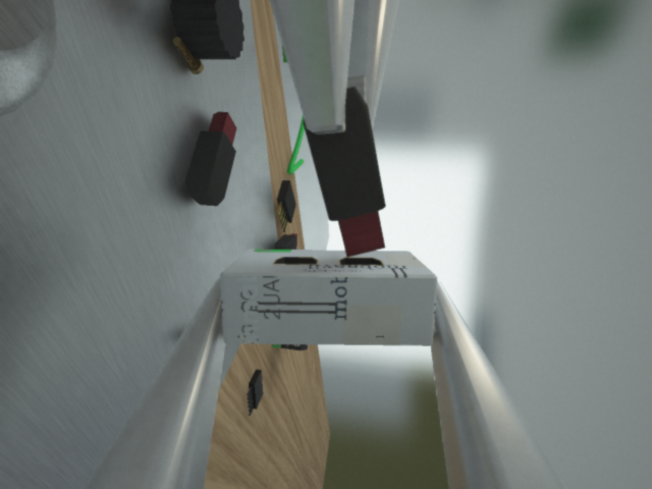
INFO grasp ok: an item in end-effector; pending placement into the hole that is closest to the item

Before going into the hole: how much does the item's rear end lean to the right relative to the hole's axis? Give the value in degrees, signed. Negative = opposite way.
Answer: -13

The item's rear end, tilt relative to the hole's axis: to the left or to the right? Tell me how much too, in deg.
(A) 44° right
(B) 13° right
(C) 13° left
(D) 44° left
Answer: C

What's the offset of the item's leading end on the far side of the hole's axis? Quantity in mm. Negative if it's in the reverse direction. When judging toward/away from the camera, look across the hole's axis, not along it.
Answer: +3

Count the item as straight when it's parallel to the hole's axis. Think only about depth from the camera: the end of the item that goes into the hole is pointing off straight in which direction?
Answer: Away from the camera

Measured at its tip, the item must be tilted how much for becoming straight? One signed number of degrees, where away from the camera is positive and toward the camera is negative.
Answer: -16°

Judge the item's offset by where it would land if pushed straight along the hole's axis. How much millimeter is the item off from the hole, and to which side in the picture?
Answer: 1 mm to the right

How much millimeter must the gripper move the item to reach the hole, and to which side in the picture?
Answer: 1 mm to the left

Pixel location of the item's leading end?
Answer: [364, 246]

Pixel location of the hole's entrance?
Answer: [360, 261]

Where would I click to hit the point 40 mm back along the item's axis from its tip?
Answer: [340, 140]

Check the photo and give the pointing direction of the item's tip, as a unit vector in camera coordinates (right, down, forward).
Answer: [0.25, 0.87, 0.42]

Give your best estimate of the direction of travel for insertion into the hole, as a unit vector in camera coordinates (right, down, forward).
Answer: [-0.01, 0.98, 0.20]

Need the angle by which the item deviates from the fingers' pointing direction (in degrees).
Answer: 19°

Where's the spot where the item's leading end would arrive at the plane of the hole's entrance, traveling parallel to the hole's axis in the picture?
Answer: [363, 259]

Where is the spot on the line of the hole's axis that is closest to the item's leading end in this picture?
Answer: [360, 248]

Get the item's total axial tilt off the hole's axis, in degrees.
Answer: 21°
